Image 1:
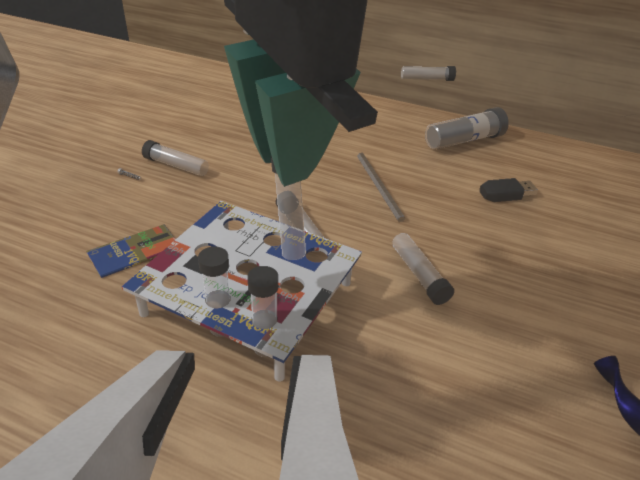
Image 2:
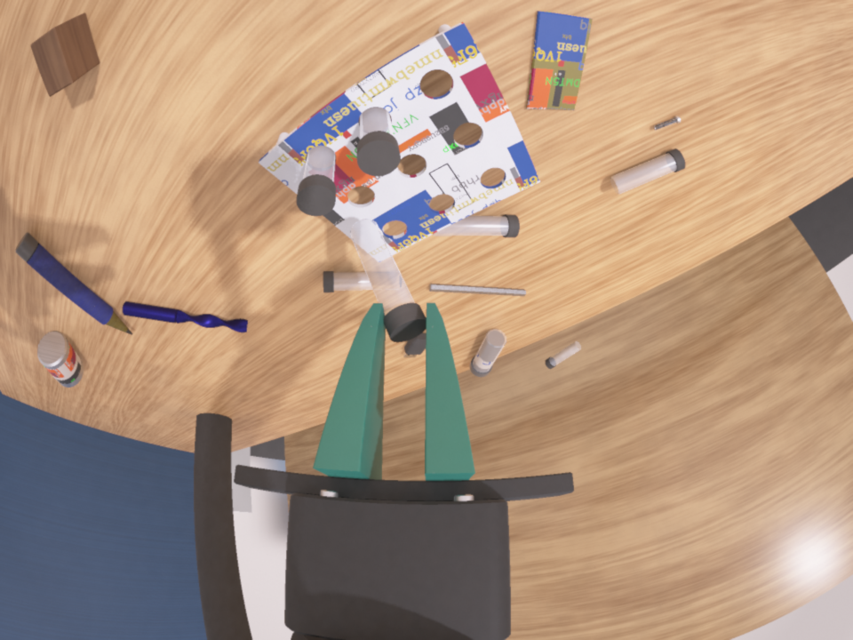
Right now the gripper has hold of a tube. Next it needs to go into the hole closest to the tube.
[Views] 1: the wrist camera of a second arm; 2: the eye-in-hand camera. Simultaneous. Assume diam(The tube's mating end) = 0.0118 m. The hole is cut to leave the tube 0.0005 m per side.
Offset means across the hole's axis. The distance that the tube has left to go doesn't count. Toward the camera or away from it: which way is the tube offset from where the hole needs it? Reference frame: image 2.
Away
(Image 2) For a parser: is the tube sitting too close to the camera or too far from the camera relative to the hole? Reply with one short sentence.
It is too far from the camera.
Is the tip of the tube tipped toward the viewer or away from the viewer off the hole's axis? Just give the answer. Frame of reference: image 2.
Toward
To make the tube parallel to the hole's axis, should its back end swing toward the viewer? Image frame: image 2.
Yes
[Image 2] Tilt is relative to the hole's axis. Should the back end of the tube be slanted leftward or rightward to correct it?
It should be slanted leftward.
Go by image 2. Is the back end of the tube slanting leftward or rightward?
It slants rightward.
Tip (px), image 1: (294,255)
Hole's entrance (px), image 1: (292,284)
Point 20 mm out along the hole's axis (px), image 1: (292,256)
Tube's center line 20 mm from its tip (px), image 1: (291,218)
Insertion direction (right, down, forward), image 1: [-0.04, 0.76, 0.64]
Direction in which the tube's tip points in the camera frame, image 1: [0.05, 0.90, 0.44]
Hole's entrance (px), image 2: (361,197)
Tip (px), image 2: (363,228)
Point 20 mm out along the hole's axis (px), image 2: (362,226)
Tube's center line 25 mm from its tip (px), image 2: (382,272)
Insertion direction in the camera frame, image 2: [-0.16, -0.84, 0.51]
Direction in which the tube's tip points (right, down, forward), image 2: [-0.40, -0.81, 0.43]
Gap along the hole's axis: 20 mm
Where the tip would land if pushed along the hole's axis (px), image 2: (361,198)
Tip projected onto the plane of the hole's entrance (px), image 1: (293,284)
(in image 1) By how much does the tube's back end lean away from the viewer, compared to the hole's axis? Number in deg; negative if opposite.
14
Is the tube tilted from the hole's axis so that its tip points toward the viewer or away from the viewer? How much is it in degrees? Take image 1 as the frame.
14° toward
